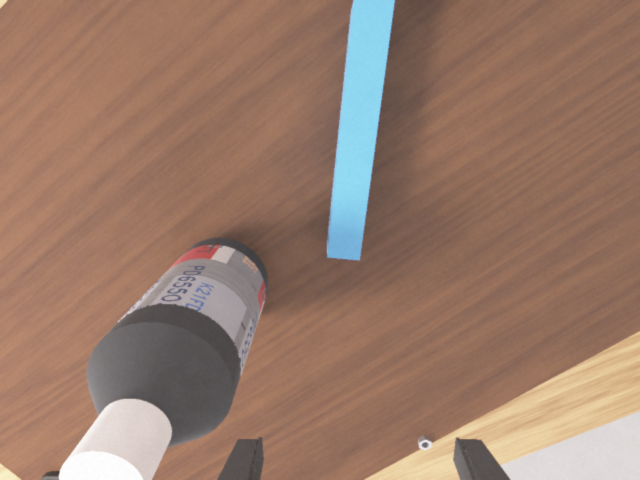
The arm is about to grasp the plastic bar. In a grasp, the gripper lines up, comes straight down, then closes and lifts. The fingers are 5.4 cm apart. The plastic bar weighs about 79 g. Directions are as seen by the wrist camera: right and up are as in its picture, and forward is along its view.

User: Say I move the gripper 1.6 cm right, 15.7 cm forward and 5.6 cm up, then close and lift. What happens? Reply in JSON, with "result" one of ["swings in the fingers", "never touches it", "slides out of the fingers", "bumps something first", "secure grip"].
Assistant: {"result": "secure grip"}
